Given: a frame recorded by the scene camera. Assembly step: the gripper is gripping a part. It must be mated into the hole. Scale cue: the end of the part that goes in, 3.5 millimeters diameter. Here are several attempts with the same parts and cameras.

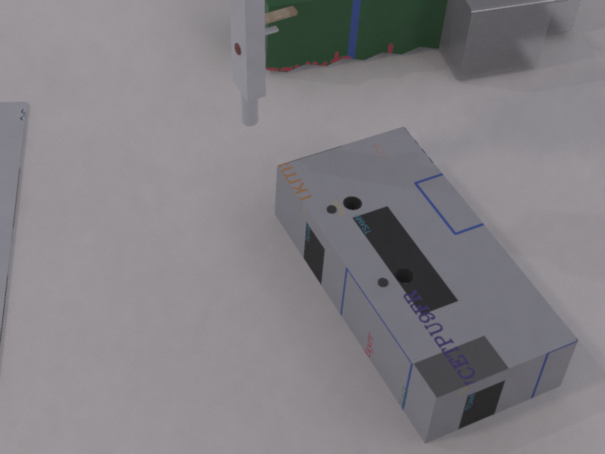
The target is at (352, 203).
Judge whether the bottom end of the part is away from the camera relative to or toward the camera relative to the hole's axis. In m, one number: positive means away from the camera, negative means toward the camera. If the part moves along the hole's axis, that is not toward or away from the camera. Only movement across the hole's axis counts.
0.014
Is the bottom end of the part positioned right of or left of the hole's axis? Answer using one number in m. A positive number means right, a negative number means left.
-0.022
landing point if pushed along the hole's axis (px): (249, 147)

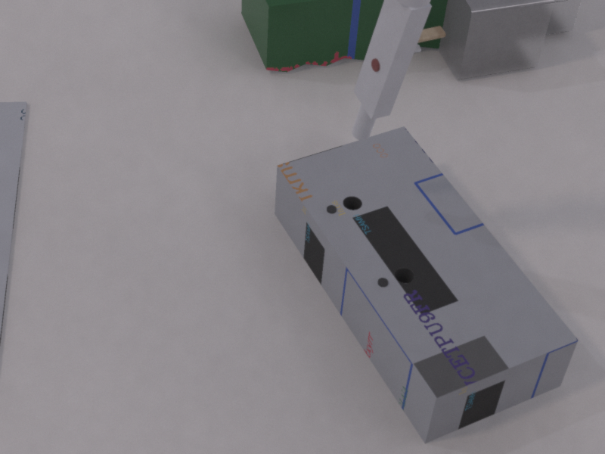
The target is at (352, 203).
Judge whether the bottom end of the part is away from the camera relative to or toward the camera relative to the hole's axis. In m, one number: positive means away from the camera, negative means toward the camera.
0.000
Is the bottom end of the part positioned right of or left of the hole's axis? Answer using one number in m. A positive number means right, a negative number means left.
0.000
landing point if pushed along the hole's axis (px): (352, 202)

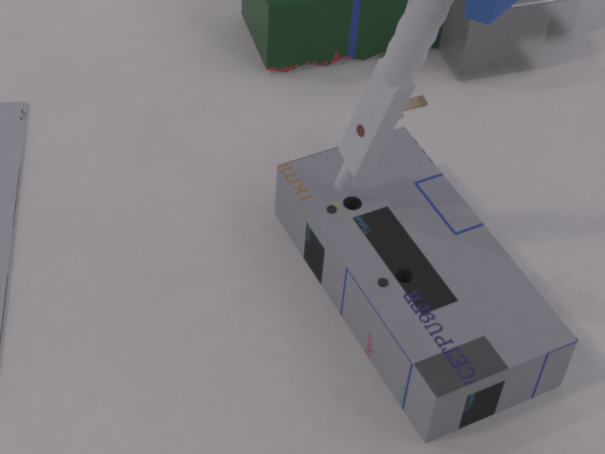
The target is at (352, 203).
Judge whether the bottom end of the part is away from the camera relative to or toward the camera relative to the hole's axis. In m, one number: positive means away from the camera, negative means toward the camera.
0.001
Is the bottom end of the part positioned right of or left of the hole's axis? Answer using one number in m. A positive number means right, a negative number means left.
-0.002
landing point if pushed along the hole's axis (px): (341, 197)

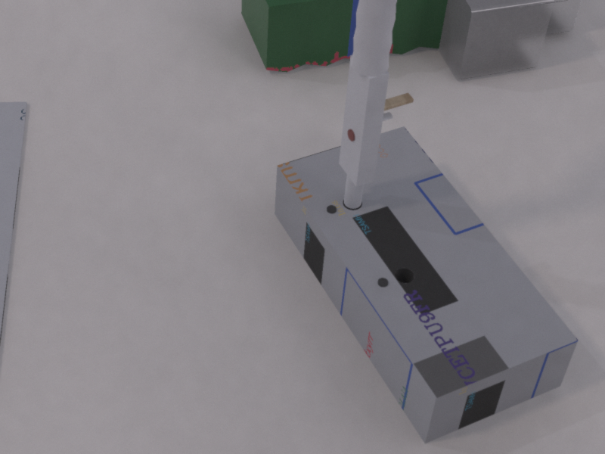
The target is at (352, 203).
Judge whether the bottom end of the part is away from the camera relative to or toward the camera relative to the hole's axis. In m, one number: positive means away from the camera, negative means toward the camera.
0.000
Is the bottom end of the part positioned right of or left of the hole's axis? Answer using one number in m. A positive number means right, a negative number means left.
0.000
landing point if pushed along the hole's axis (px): (352, 203)

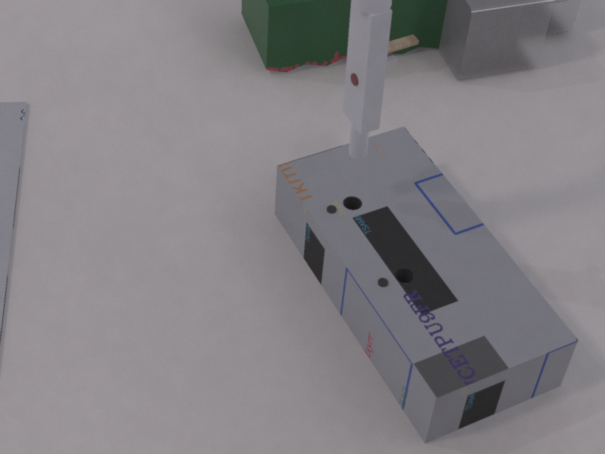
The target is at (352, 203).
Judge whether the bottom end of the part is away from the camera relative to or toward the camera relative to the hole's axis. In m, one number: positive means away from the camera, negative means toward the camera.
0.001
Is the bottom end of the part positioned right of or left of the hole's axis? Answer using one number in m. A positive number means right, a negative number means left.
0.000
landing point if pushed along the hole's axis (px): (352, 198)

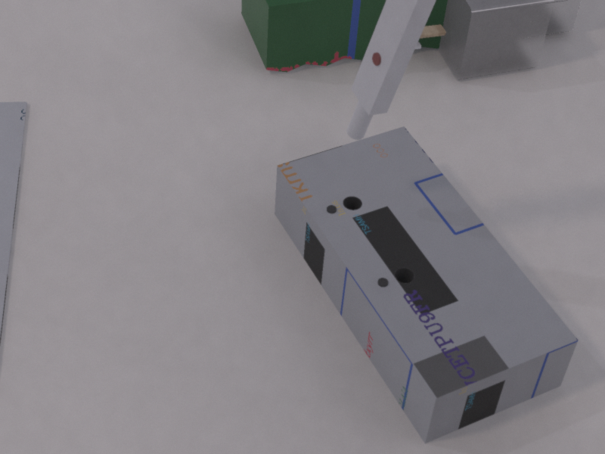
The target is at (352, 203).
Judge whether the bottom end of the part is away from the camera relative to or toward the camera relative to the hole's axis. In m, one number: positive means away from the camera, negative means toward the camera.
0.001
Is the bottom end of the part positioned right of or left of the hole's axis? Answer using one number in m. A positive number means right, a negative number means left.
-0.001
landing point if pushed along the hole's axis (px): (347, 200)

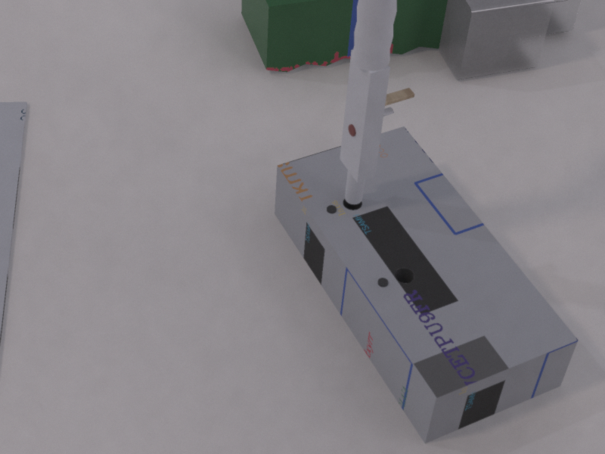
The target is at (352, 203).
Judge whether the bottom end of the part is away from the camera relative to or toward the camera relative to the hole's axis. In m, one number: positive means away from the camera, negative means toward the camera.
0.000
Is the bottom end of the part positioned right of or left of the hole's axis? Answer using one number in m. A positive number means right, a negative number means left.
0.000
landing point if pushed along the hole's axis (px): (352, 203)

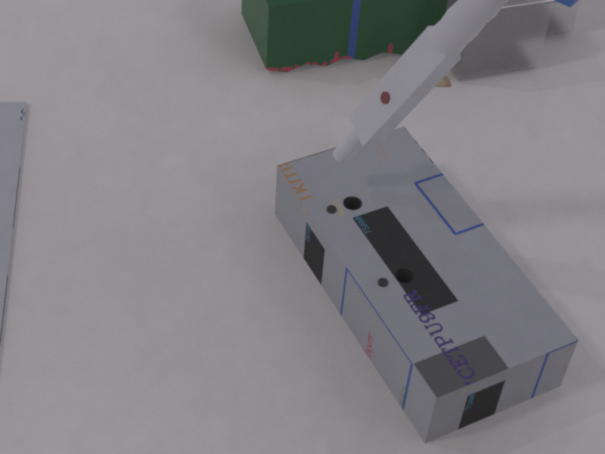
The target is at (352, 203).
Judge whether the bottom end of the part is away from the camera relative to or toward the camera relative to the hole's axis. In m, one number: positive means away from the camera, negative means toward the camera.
0.004
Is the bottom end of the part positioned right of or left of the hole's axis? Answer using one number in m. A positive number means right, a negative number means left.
-0.004
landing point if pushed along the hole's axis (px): (336, 188)
